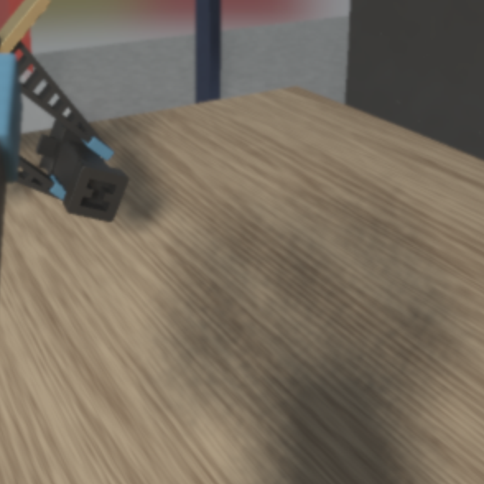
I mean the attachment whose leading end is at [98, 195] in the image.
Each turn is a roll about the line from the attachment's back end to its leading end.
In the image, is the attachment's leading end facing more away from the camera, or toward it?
Toward
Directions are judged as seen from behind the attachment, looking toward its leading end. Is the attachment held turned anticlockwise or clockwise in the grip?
Clockwise
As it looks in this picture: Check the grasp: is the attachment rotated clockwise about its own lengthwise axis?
No
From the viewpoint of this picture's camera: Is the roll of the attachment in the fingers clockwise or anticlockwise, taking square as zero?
Anticlockwise
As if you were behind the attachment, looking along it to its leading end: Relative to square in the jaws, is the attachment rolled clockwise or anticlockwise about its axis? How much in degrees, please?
21° clockwise
